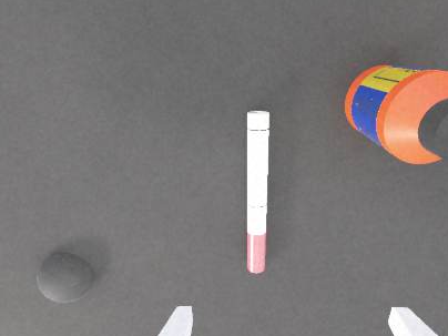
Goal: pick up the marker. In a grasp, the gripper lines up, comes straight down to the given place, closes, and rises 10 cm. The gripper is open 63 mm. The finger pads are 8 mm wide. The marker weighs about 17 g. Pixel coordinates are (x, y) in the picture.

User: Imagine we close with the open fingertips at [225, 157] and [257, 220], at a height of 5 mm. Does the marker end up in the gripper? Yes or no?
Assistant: No
